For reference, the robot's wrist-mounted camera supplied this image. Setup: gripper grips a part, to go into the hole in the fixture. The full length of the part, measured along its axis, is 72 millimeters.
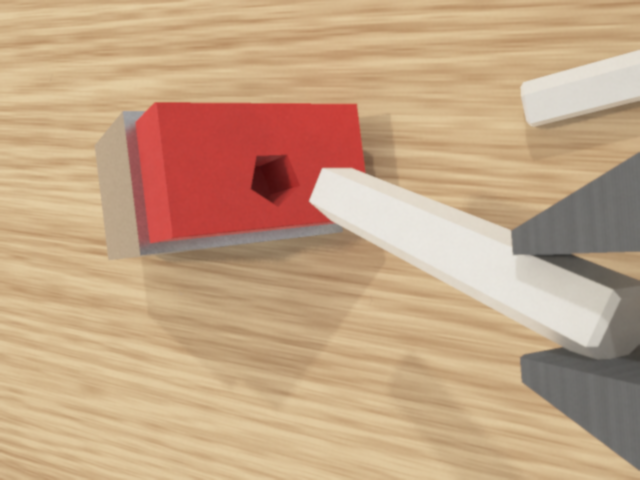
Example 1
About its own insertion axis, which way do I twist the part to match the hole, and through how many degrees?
Counterclockwise, through 3 degrees.
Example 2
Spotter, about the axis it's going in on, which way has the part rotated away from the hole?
Clockwise
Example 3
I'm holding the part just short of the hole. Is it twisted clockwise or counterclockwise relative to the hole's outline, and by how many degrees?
Clockwise, 3 degrees.
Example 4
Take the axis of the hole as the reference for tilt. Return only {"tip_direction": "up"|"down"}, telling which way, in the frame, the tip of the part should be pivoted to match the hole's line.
{"tip_direction": "down"}
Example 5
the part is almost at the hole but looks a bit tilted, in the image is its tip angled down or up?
its tip is angled up.
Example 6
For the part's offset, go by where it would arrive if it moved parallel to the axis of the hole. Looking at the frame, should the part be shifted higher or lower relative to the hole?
Higher
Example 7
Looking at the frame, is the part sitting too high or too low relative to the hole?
Too low
